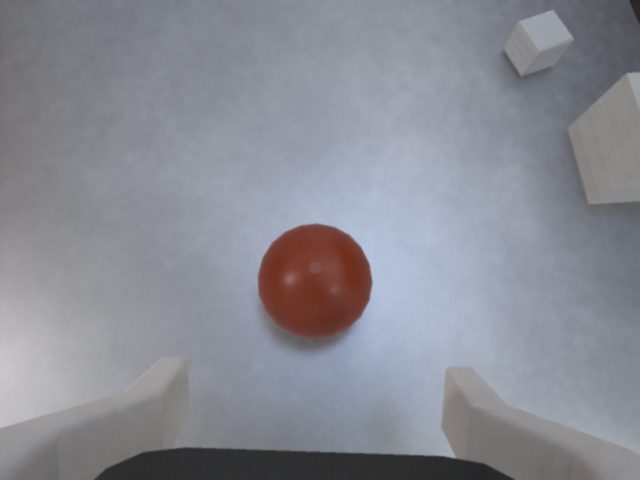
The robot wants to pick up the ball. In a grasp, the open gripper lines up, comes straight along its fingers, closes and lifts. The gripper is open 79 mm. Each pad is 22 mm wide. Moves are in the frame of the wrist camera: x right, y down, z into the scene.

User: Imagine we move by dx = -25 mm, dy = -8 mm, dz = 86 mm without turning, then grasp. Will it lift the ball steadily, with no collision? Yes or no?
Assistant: No

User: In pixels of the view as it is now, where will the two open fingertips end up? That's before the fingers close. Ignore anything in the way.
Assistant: (195, 313) and (346, 318)

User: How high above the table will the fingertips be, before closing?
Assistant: 8 mm

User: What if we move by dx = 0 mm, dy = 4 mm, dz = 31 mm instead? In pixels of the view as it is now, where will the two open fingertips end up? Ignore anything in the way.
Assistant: (214, 371) and (418, 378)

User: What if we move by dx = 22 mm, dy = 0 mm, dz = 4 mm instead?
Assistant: (260, 386) and (506, 394)

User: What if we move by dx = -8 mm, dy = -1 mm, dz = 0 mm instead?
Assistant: (163, 388) and (417, 396)

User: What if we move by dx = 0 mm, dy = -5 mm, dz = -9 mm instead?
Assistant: (178, 386) and (453, 395)
